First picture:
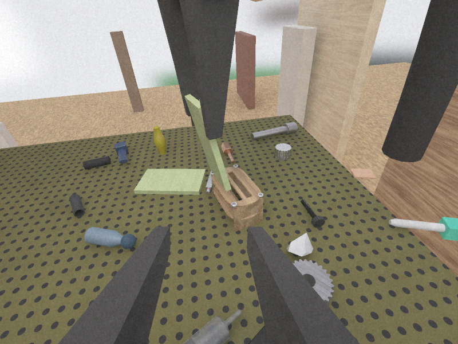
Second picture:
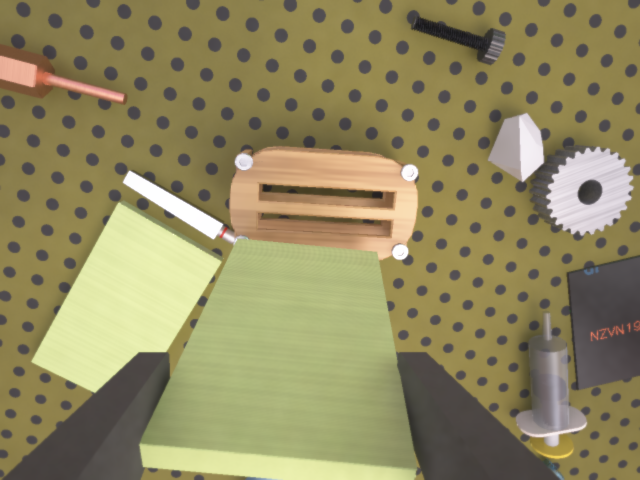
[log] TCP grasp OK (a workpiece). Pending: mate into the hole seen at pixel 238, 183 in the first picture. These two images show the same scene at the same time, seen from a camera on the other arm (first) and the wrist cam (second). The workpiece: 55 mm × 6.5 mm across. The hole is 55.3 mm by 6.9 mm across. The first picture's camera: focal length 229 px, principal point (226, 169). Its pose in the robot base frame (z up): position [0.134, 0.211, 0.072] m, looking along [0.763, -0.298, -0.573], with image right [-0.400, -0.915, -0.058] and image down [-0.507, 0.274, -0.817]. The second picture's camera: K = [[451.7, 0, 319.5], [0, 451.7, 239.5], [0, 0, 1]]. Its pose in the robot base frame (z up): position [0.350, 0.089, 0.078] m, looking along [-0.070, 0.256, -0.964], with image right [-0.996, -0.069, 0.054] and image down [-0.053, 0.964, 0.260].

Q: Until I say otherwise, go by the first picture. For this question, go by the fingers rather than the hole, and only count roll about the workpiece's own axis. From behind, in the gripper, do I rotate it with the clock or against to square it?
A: against
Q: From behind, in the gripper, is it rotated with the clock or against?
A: with
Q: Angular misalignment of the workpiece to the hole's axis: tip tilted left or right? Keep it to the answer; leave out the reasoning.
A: Right
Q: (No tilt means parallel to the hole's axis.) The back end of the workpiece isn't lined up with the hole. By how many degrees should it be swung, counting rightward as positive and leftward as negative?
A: +11°
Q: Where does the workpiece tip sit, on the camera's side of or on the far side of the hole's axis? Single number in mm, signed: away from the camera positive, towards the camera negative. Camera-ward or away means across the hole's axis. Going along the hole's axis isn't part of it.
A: -1.2
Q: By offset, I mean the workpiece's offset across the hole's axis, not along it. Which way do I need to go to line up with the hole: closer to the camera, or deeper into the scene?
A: Deeper into the scene.
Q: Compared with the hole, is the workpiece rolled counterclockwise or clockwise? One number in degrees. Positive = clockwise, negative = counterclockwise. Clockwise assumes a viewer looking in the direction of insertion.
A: 1
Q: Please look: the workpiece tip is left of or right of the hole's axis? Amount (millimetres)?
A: Left, 22.1 mm
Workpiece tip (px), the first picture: (220, 178)
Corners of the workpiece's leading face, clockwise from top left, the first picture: (210, 169), (215, 167), (231, 189), (226, 191)
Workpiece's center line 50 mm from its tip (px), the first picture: (208, 142)
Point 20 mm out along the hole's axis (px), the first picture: (238, 169)
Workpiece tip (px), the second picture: (306, 252)
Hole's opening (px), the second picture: (327, 196)
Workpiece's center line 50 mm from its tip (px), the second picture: (296, 327)
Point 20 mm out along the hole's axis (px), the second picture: (331, 205)
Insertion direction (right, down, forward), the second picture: [-0.05, -0.26, 0.96]
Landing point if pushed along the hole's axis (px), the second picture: (306, 245)
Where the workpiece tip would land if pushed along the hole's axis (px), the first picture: (220, 185)
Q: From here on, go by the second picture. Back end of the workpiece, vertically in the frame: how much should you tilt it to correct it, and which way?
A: 10°, up
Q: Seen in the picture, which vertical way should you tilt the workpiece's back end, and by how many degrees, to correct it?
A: Up, 10°
